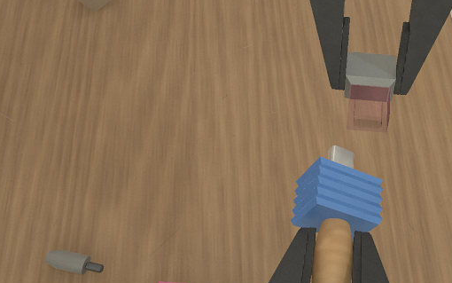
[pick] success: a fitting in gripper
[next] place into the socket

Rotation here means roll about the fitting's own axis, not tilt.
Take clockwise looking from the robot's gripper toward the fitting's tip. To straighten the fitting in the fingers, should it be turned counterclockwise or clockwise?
counterclockwise
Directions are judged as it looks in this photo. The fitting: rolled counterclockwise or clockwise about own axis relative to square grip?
clockwise
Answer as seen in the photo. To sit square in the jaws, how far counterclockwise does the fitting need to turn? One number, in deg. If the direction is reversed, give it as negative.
27
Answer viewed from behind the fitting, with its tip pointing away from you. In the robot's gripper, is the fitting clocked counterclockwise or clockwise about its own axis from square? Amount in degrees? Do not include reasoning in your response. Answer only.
clockwise, 27°
